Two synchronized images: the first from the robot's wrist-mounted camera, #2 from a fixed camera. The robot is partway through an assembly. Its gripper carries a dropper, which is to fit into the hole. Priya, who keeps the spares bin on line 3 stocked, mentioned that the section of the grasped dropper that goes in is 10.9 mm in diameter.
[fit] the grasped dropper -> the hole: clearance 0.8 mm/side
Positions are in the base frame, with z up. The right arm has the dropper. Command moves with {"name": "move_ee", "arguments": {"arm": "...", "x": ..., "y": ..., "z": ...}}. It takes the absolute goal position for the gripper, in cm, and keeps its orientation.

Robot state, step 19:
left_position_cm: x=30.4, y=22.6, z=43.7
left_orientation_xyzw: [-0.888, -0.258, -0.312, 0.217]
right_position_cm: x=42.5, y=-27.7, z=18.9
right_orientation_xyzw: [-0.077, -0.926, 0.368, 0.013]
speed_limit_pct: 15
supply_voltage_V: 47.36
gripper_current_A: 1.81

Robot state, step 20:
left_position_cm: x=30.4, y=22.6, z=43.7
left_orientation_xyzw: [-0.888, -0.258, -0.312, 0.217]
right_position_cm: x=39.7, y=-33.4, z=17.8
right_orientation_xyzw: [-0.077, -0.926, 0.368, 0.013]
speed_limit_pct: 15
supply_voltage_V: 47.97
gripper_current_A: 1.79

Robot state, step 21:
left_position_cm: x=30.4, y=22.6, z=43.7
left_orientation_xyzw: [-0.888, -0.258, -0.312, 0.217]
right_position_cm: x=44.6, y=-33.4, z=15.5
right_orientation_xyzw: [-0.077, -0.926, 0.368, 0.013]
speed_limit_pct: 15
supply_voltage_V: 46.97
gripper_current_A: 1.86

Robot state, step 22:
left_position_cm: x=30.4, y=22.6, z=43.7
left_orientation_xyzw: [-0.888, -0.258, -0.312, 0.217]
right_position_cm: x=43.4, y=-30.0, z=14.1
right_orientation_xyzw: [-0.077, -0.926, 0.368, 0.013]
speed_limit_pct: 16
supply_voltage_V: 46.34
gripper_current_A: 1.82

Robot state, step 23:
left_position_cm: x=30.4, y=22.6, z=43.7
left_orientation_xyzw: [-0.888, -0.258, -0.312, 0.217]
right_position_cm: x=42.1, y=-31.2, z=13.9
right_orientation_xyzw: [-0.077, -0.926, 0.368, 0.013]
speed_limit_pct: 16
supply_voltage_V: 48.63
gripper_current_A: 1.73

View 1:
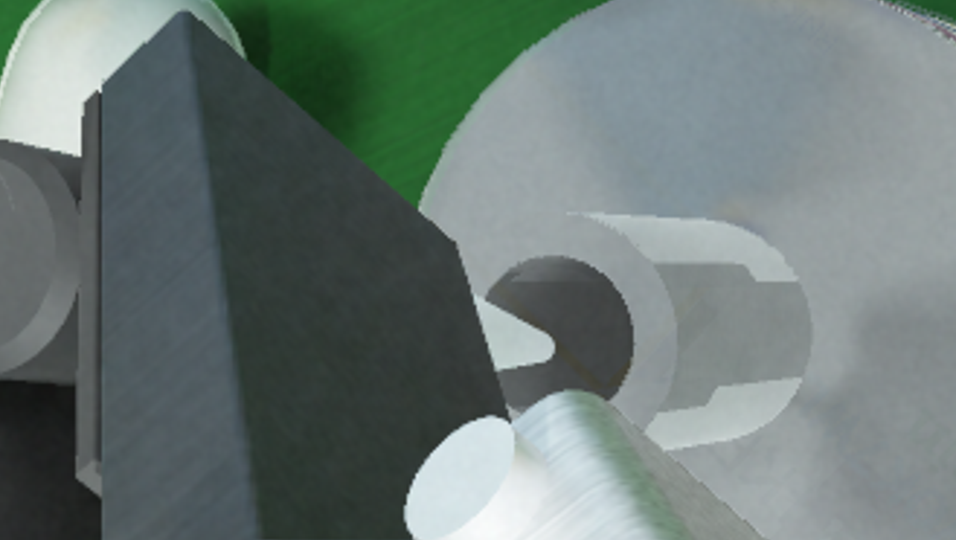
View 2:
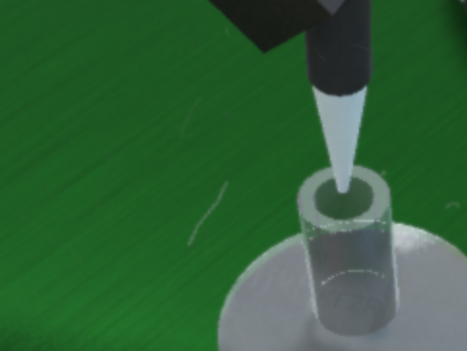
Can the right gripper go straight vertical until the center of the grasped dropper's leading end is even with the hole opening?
{"name": "move_ee", "arguments": {"arm": "right", "x": 42.1, "y": -31.2, "z": 13.7}}
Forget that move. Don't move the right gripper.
{"name": "move_ee", "arguments": {"arm": "right", "x": 42.1, "y": -31.2, "z": 13.9}}
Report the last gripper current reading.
1.73 A
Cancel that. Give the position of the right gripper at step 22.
x=43.4, y=-30.0, z=14.1
